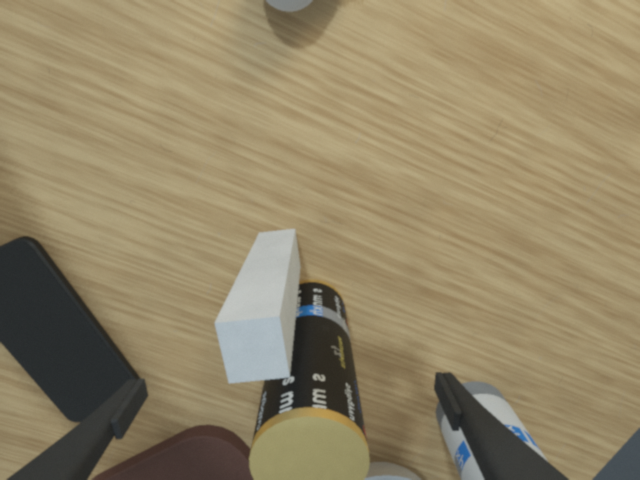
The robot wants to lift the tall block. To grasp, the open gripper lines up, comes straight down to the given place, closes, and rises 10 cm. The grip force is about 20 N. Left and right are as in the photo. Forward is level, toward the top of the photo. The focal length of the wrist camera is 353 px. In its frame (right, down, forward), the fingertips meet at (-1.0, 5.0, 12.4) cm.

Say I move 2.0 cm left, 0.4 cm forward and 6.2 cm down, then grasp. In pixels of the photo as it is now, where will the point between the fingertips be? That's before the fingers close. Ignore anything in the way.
(259, 292)

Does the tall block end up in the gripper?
Yes
